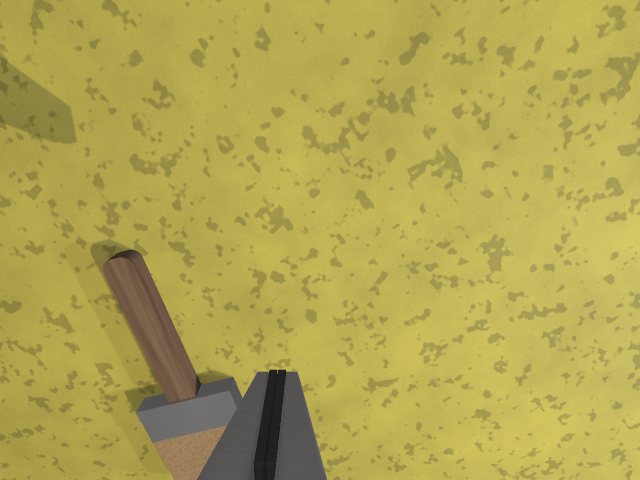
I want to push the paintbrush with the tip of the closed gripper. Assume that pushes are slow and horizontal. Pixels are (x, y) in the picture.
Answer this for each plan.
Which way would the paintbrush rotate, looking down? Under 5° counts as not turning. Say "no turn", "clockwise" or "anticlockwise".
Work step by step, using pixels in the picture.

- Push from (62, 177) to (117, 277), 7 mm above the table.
Center of mass: (189, 402)
Looking along the push, its line passes 1 mm right of the center of mass.
That leaves almost no lever to turn it.
Answer: no turn
